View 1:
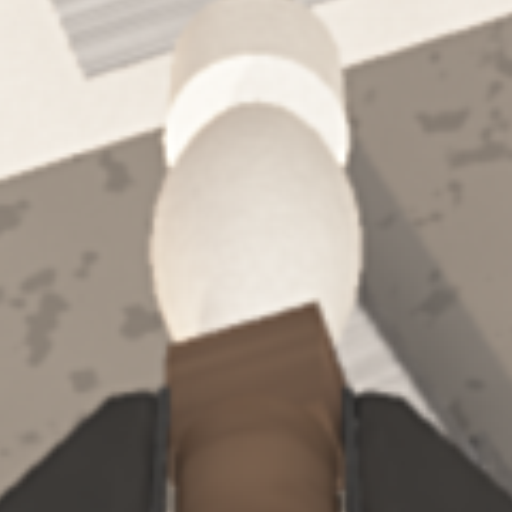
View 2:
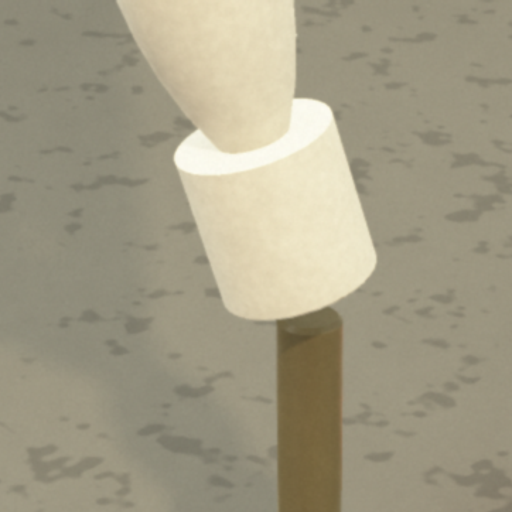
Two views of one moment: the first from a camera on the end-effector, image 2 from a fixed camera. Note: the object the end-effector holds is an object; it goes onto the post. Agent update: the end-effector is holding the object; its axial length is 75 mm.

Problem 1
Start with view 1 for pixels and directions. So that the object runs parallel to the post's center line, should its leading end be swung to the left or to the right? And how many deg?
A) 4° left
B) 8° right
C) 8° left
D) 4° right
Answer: A

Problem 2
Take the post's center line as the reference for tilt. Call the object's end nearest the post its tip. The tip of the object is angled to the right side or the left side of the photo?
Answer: It is angled to the right side.

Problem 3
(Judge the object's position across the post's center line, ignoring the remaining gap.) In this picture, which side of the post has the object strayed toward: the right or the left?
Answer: It has strayed toward the left.

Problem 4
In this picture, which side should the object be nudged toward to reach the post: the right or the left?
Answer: It should be nudged toward the right.

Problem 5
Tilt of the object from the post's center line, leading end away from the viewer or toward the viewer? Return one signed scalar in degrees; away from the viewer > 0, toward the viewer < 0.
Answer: 16

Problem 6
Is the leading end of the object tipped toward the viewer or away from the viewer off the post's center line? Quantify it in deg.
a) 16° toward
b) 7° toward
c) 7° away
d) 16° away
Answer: d

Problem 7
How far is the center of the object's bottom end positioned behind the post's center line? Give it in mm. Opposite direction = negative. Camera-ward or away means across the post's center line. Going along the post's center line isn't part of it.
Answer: -0.5
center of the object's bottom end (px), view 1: (256, 69)
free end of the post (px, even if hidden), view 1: (267, 43)
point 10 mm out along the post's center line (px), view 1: (283, 122)
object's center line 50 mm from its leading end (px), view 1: (256, 401)
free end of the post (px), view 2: (309, 315)
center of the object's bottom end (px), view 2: (300, 281)
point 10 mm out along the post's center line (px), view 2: (309, 205)
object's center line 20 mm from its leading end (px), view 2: (228, 60)
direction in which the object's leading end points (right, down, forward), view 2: [0.25, 0.84, 0.48]
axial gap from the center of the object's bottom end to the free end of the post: 3.6 mm
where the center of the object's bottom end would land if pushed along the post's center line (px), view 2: (300, 321)
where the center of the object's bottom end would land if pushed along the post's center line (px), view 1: (250, 41)

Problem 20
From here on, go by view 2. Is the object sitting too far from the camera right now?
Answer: No

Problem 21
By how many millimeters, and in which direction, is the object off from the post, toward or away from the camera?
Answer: 1.1 mm toward the camera

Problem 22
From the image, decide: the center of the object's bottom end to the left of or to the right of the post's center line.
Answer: left
